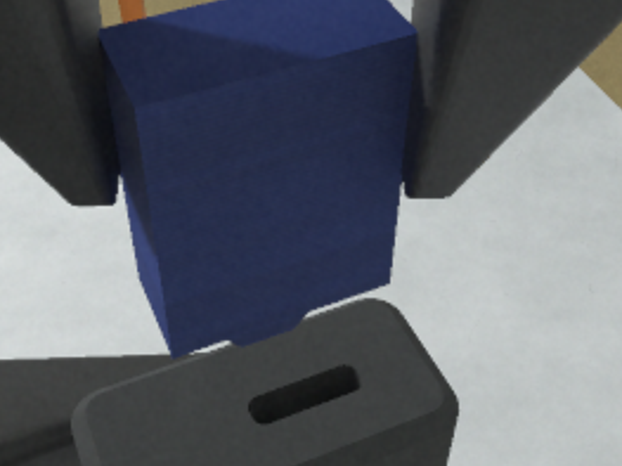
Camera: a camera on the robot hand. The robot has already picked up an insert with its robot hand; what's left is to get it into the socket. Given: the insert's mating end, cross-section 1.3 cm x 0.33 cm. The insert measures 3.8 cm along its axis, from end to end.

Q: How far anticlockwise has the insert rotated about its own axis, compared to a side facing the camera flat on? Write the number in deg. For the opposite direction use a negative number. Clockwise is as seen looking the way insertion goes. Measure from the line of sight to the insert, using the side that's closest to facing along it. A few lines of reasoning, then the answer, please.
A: Across its tip, its midline runs from [235, 342] to [294, 321]
Square to the camera, that would run from [233, 333] to [297, 331]
So it's rolled about 21° anticlockwise
Answer: +21
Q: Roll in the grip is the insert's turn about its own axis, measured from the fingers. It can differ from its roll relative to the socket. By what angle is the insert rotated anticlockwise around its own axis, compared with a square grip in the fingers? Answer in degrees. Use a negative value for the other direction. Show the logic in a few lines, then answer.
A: Across its tip, its midline runs from [235, 342] to [294, 321]
Square in the fingers, that would run from [233, 333] to [297, 331]
So it's rolled about 21° anticlockwise
Answer: +21
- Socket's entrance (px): [305, 393]
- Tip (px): [265, 332]
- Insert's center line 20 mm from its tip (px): [261, 196]
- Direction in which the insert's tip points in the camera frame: [0.02, 0.72, 0.69]
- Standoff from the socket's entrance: 12.1 mm
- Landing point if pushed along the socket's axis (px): [267, 396]
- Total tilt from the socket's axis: 0 deg
